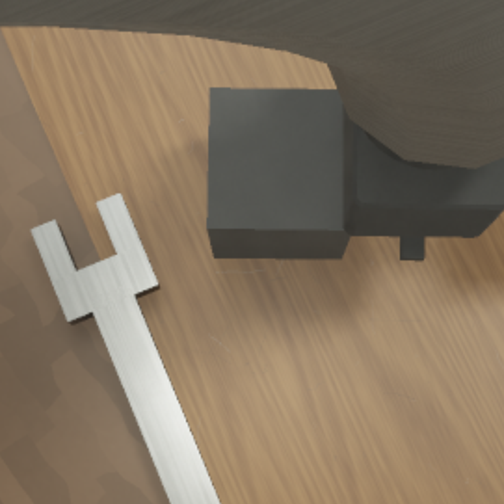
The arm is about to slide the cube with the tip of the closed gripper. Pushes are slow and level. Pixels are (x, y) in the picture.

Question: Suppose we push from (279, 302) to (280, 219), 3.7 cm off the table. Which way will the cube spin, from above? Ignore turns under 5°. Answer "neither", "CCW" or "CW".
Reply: neither
